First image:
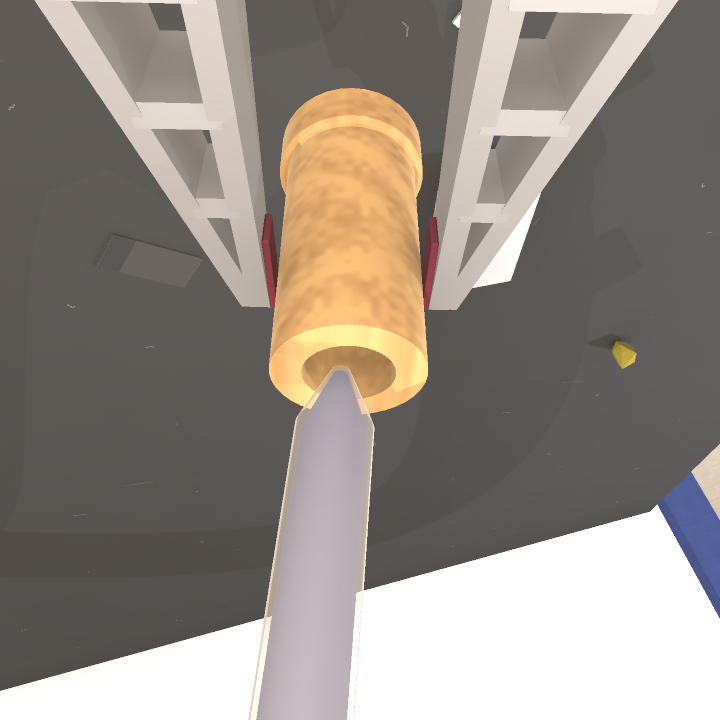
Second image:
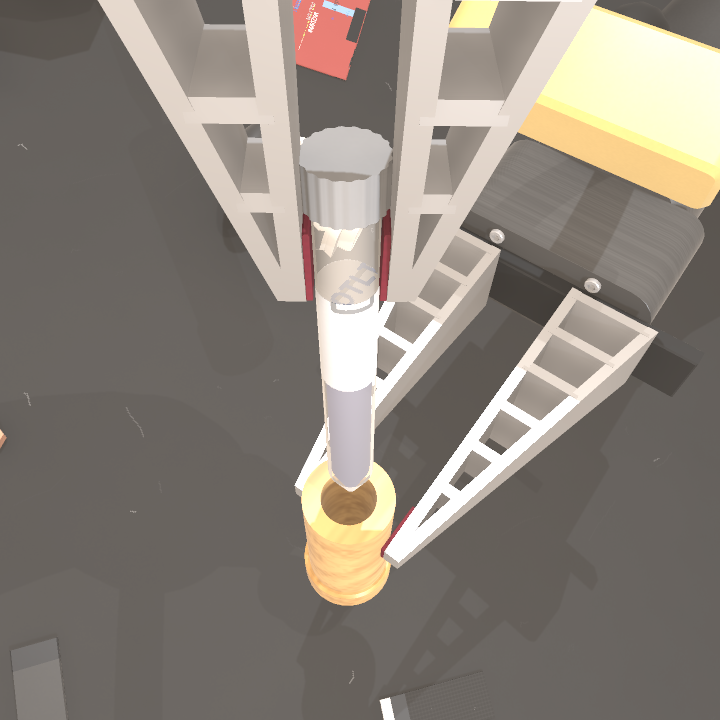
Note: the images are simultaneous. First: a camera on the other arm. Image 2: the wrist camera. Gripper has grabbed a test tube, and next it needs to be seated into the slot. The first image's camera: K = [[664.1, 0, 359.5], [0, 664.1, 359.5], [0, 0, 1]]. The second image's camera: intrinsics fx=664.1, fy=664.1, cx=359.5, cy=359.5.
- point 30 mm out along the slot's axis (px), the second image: [349, 442]
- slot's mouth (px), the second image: [348, 497]
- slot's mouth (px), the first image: [348, 374]
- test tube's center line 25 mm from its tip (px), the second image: [349, 430]
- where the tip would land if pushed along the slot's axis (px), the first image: [341, 365]
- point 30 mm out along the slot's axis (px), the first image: [345, 583]
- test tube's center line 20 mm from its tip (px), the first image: [326, 498]
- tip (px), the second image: [350, 486]
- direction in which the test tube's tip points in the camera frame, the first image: [0.07, -0.77, 0.63]
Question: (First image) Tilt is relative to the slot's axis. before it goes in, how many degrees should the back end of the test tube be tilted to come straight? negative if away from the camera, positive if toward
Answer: -4°
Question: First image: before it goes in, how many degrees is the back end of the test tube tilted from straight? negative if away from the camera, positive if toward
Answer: +4°
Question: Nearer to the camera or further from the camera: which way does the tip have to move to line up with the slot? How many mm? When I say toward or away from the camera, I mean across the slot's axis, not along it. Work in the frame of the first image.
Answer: 2.3 mm further
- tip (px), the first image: [341, 370]
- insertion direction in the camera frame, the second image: [-0.02, 0.56, 0.83]
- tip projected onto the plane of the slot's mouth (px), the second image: [350, 488]
